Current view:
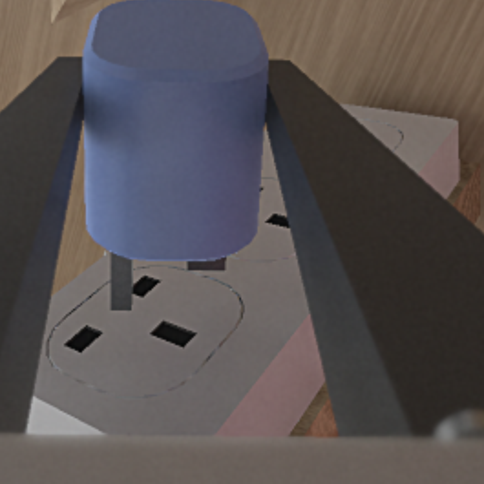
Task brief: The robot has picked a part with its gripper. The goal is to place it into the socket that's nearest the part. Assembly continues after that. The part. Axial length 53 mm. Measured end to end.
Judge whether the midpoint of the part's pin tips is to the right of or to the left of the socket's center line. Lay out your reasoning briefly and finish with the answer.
Tip at [169, 265], socket at [146, 323]
Gap along the axis ≈ 19.9 mm
Pushed straight in, it lands at [179, 347]
Its miss has a component of 29.6 px to the right
Scale that way ≈ 4.51 px/mm
Offset = 29.6 / 4.51 = 6.6 mm
Answer: right
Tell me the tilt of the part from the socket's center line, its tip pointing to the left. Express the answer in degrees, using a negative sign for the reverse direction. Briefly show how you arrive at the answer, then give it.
Tip at [169, 265]
50 mm back along its center line: [175, 43]
If it were straight, that would be at [142, 37]
The difference has a component of 30.1 px to the right
At about 5.18 px/mm, that's 30.1 / 5.18 = 5.8 mm
Its rear end leans asin(5.8 / 50) = 7° that way, so its tip points to the left
Answer: +7
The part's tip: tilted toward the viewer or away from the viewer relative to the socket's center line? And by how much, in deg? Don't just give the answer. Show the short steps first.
If it were straight, the part would be seen about 58° from end-on
It's seen about 53° from end-on
Its rear end leans 58 - 53 = 5° toward the viewer, so its tip points away from the viewer
Answer: 5° away
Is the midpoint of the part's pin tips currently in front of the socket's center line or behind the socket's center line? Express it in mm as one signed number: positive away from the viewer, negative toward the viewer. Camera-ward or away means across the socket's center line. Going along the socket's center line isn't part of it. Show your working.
Tip at [169, 265], socket at [146, 323]
Gap along the axis ≈ 19.9 mm
Pushed straight in, it lands at [179, 347]
Its miss has a component of 28.9 px toward the viewer
Scale that way ≈ 2.95 px/mm
Offset = 28.9 / 2.95 = 9.8 mm
Answer: -9.8
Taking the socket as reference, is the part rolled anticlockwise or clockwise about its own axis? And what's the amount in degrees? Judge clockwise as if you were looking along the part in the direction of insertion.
36° anticlockwise
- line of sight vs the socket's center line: 54°
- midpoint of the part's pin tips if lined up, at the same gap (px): [136, 245]
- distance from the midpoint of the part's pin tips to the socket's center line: 11.8 mm
